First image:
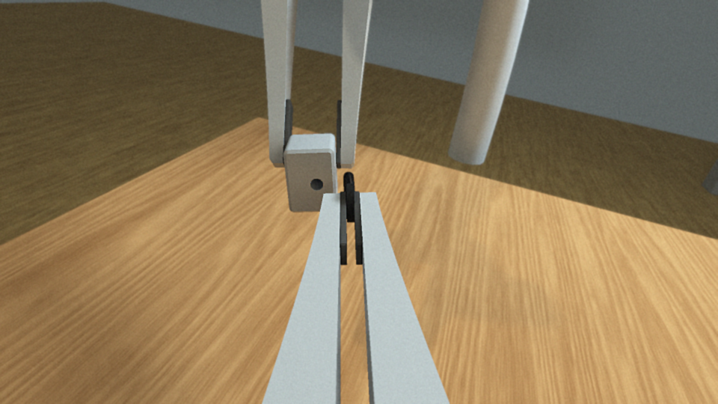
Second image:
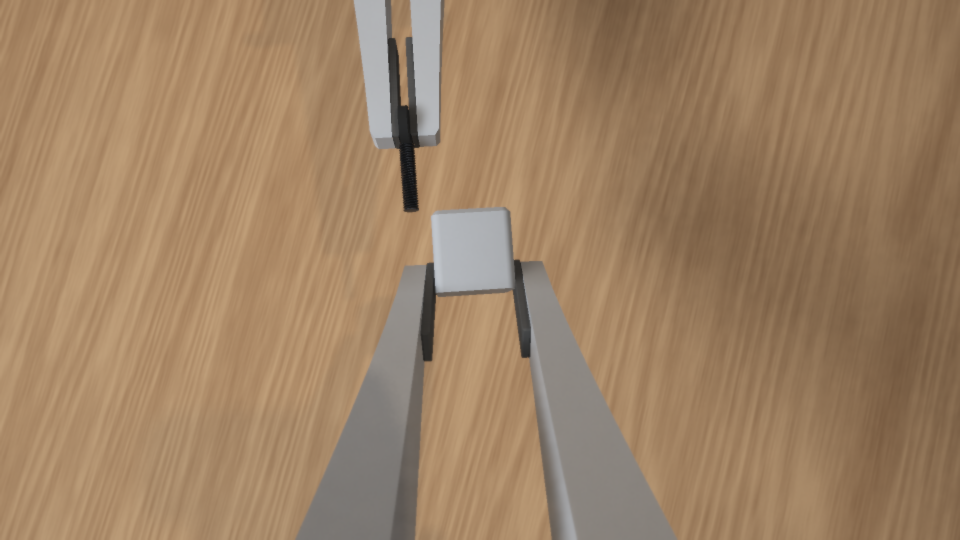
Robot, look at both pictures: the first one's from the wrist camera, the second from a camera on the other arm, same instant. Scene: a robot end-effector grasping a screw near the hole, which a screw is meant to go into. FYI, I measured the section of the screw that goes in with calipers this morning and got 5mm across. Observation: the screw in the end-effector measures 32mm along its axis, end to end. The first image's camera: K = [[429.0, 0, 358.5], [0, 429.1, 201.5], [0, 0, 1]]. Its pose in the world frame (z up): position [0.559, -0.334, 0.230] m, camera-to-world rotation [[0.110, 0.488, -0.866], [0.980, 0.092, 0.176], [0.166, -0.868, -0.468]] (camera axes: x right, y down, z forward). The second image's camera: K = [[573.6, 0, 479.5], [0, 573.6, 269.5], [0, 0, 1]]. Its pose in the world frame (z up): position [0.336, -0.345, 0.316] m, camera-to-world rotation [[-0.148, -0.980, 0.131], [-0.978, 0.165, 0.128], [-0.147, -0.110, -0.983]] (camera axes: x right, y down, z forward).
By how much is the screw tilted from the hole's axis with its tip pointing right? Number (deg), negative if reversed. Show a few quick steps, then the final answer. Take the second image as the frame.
Tip at (411, 210)
30 mm back along its center line: (404, 117)
If it were straight, that would be at (405, 116)
The difference has a component of 1.4 px left
At about 3.2 px/mm, that's 1.4 / 3.2 = 0.4 mm
Its back end leans asin(0.4 / 30) = 1° that way, so its tip points right
Answer: 1
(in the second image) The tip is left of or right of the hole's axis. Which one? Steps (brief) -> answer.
Tip at (411, 210), hole at (460, 218)
Gap along the axis ≈ 2.5 mm
Pushed straight in, it lands at (411, 218)
Its miss has a component of 48.7 px left
Scale that way ≈ 3.19 px/mm
Offset = 48.7 / 3.19 = 15.3 mm
Answer: Left
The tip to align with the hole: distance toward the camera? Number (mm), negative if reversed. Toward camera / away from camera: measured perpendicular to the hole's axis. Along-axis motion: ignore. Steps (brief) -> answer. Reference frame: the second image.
The second image: tip at (411, 210), hole at (460, 218)
The first image: tip at (348, 176), hole at (316, 184)
Let g be the gap along the axis, d the offset away from the second image's camera, and s the offset to the right in the second image
s ≈ -15.3 mm
In the second image it looks 3.4 mm out along the axis: 0.98 g - 0.17 d - 0.01 s = 3.4
In the first image it looks -6.0 mm out along the axis: 0.41 g + 0.89 d + 0.2 s = -6.0
Solving: g = 2.5 mm, d = -4.5 mm
Answer: -4.5
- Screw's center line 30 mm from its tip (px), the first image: (350, 207)
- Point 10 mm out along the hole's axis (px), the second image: (458, 187)
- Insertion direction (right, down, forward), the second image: [0.07, 0.99, -0.08]
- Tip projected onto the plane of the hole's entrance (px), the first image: (348, 174)
